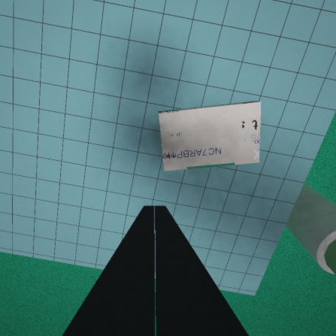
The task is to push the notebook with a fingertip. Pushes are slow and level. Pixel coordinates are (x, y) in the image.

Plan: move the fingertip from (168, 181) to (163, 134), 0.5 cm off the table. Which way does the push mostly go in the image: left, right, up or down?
up

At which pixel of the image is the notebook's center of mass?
(209, 137)

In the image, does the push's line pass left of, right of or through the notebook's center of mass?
Left of it

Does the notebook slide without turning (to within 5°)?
No.
